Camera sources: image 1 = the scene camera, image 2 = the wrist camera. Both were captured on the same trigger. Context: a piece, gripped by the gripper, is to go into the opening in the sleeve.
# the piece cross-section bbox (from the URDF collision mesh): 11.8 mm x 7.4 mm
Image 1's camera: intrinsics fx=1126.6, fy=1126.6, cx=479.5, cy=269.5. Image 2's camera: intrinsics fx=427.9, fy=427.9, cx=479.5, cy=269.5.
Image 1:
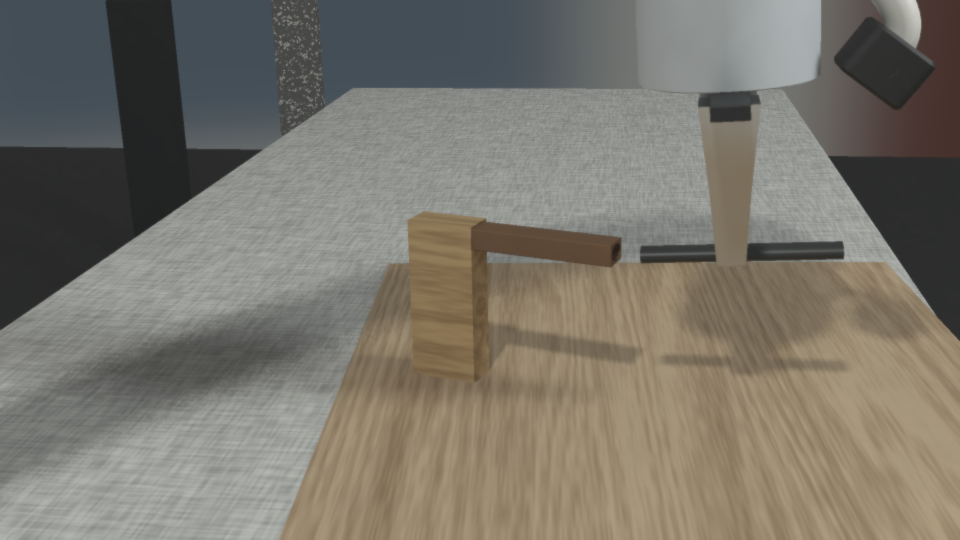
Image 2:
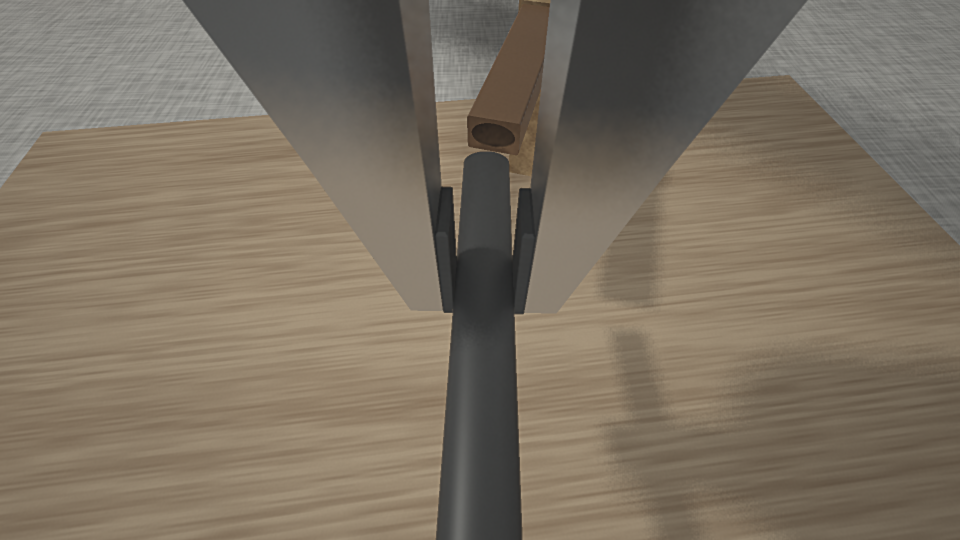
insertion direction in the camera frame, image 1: [-0.90, -0.12, 0.41]
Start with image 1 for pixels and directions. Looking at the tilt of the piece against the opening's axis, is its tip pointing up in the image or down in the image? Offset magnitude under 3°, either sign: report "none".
down
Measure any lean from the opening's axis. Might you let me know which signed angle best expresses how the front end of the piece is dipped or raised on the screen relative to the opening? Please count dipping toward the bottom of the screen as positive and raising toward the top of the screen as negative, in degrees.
+8°
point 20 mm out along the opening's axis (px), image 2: [472, 185]
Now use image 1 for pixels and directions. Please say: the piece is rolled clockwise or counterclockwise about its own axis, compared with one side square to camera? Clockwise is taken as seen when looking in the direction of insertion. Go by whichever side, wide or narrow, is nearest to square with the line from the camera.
counterclockwise
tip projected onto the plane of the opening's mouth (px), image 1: [616, 251]
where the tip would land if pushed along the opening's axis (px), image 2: [497, 137]
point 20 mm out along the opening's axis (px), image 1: [659, 257]
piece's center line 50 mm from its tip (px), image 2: [483, 329]
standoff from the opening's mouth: 11.2 mm
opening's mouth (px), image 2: [493, 136]
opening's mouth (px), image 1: [616, 252]
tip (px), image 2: [486, 163]
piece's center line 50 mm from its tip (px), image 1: [756, 252]
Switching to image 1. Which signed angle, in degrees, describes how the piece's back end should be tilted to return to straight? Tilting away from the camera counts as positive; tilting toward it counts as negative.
-13°
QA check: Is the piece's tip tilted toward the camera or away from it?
The tip is tilted 13° toward the camera.
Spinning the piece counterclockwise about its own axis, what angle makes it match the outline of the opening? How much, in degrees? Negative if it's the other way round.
0
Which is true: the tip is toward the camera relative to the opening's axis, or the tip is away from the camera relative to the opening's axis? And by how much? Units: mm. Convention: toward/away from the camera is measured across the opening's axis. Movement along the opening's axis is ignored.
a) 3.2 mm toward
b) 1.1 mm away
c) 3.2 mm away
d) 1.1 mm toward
b
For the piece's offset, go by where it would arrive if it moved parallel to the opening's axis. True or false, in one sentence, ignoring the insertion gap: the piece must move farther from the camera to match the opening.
False, it must not move farther from the camera.
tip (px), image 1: [640, 254]
